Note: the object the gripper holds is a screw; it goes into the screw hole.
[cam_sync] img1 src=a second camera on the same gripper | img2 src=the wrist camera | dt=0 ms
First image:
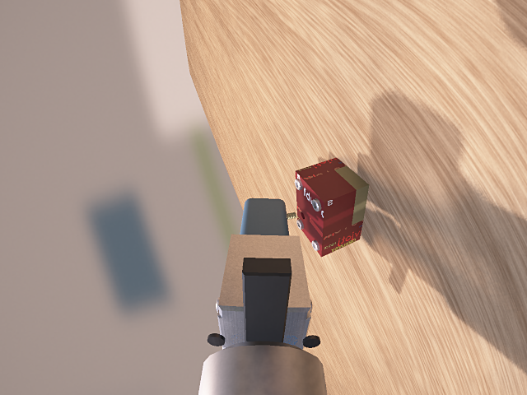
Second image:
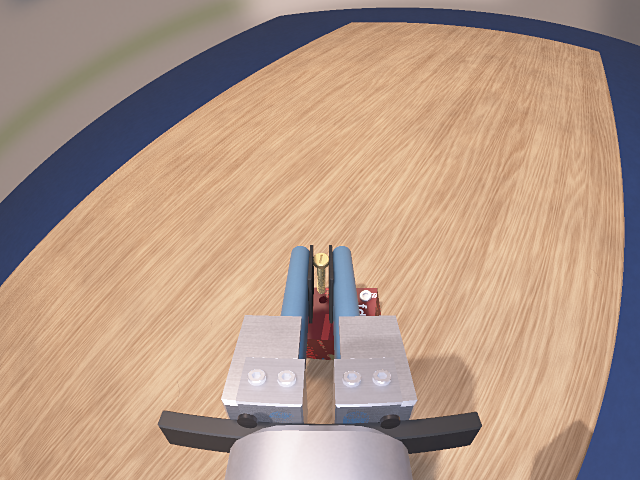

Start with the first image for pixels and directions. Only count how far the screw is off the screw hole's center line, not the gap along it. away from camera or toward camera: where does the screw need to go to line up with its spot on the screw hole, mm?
toward camera, 2.8 mm
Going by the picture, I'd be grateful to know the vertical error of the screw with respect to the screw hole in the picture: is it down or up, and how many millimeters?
Up, 2.0 mm
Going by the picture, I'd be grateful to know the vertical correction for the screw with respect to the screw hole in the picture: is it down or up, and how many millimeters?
Down, 2.0 mm
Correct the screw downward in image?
Yes
